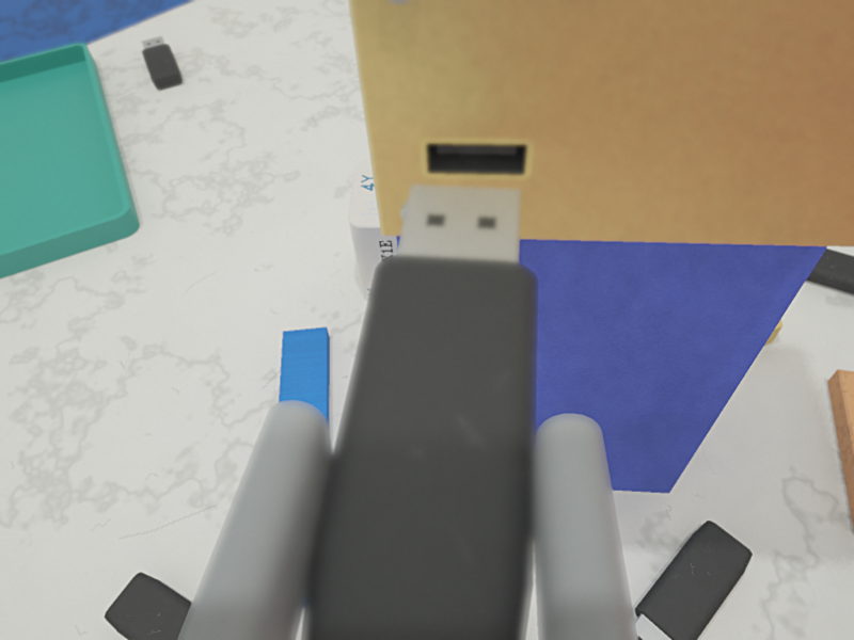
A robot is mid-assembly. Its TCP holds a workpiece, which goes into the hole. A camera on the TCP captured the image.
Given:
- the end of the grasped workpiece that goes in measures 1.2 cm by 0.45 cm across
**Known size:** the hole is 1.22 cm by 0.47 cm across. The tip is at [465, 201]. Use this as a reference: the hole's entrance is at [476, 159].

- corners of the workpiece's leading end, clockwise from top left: [411, 183], [521, 188], [518, 219], [413, 214]
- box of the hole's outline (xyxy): [425, 142, 527, 175]
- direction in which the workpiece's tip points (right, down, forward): [0.12, -0.78, 0.61]
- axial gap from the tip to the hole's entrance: 10 mm
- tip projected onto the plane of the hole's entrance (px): [469, 146]
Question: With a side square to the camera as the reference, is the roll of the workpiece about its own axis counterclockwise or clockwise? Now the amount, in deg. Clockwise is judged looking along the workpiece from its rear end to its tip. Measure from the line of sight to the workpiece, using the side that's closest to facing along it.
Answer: counterclockwise, 5°
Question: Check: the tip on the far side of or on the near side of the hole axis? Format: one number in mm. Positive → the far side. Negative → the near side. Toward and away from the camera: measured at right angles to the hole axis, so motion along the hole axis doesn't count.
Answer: -2
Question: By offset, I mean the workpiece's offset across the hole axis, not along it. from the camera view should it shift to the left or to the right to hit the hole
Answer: to the right
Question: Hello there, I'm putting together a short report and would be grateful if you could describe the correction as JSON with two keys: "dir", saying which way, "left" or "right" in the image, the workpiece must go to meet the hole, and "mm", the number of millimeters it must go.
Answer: {"dir": "right", "mm": 1}
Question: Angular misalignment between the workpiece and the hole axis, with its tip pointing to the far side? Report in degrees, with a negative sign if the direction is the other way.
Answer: 1
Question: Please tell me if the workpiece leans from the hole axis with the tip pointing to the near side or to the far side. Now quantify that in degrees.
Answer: far side, 1°
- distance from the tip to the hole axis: 2 mm
